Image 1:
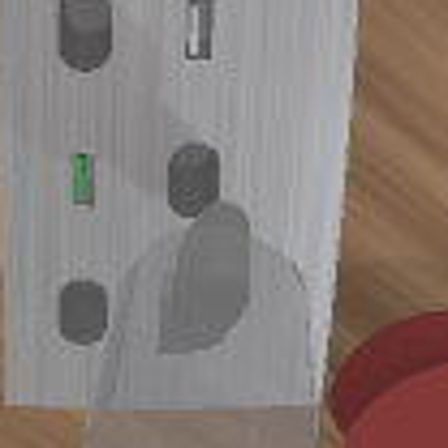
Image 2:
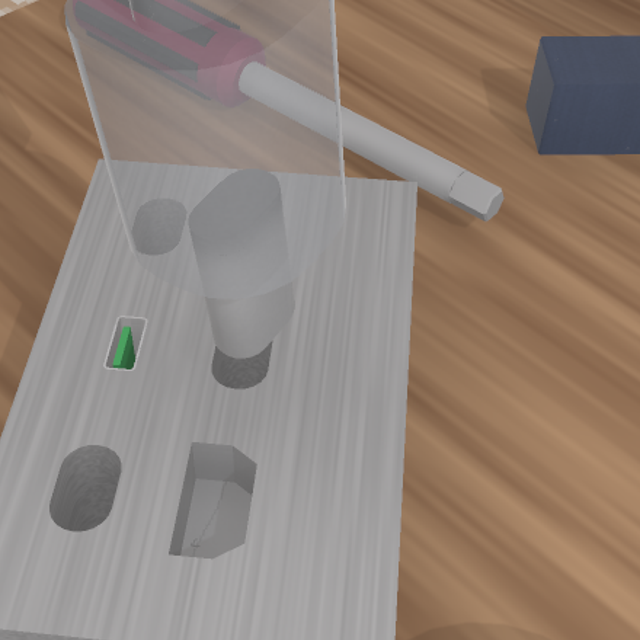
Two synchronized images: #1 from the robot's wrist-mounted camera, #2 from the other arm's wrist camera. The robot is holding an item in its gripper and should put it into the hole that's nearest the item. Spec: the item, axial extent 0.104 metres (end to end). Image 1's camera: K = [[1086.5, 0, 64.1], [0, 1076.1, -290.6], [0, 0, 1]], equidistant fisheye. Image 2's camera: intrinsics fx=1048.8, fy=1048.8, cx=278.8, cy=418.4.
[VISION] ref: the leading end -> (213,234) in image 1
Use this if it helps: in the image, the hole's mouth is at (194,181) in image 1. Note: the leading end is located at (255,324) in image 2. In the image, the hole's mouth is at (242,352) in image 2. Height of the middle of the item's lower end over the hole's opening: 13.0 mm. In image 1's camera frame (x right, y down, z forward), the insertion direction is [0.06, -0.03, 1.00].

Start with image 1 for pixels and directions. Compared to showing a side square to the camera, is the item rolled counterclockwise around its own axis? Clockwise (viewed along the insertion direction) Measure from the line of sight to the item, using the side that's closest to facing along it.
no
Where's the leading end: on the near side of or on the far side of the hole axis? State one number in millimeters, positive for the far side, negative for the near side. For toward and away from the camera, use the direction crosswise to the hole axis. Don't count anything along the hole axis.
5.5
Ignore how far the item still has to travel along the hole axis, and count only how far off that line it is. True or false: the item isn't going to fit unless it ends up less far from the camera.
True
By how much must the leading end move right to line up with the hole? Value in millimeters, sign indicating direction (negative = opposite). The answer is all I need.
-2.4
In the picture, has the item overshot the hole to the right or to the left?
It has overshot to the right.
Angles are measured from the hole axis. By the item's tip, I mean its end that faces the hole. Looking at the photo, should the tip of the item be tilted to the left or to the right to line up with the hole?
To the left.
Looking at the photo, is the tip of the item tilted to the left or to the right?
To the right.
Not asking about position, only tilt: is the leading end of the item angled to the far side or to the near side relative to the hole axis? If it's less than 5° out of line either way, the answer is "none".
none
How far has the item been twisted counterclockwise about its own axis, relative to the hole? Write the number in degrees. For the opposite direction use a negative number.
-28.9
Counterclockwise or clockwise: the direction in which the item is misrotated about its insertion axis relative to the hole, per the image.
clockwise
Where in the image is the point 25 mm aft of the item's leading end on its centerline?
(209,308)
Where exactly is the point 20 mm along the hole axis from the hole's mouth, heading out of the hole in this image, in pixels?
(199,228)
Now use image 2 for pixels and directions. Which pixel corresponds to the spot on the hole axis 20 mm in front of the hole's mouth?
(239,272)
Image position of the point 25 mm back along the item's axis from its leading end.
(236,213)
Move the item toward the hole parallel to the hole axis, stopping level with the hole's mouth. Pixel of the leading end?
(256,375)
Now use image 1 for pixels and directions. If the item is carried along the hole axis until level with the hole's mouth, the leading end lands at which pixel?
(209,203)
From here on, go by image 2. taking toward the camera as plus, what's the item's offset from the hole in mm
+5.5 mm
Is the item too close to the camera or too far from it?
Too close
